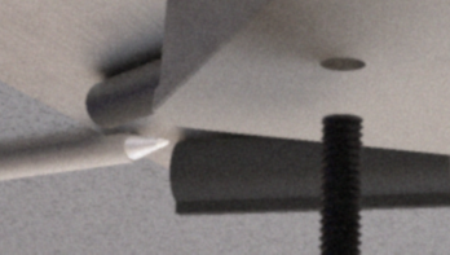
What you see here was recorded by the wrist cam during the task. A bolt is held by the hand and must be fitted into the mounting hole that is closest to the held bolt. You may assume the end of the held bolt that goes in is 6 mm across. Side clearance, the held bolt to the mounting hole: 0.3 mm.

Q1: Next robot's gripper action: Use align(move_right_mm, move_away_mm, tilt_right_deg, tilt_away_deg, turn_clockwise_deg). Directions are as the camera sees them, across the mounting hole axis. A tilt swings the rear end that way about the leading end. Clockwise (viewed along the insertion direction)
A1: align(-0.1, 0.2, 0, 0, 0)
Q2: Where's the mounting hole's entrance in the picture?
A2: (342, 64)
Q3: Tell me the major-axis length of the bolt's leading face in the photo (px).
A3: 41 px
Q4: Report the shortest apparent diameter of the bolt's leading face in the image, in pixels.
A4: 10 px
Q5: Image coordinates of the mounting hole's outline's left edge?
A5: (319, 64)
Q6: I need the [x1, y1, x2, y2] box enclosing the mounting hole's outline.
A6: [319, 57, 366, 71]
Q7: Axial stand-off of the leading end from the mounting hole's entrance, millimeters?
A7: 7.9 mm
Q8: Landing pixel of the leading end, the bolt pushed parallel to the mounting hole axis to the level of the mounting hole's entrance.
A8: (343, 64)
